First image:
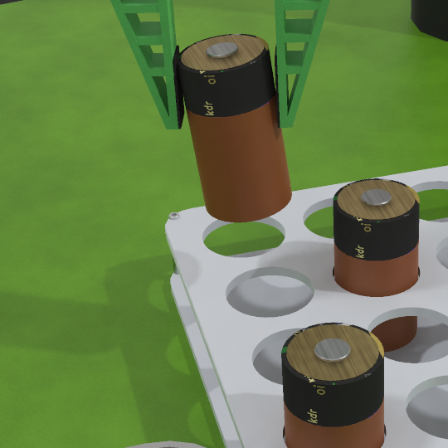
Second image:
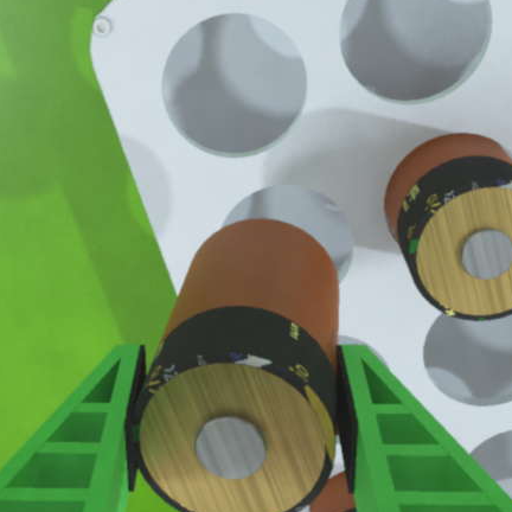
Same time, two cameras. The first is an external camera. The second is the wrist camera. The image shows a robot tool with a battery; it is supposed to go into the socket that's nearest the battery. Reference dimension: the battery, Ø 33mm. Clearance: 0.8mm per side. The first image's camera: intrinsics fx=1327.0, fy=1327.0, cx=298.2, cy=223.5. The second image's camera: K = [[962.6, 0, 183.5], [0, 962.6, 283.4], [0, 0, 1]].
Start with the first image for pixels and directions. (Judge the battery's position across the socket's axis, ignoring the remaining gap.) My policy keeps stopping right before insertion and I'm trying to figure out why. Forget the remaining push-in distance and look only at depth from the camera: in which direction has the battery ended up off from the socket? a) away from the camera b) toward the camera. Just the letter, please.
a
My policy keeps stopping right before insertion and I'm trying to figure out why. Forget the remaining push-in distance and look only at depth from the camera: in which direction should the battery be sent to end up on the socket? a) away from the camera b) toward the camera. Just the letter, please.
b
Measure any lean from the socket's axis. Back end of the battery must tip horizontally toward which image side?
Right
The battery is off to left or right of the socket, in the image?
Left
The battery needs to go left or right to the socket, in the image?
Right
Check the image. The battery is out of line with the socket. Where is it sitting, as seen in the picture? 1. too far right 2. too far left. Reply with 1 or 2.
2
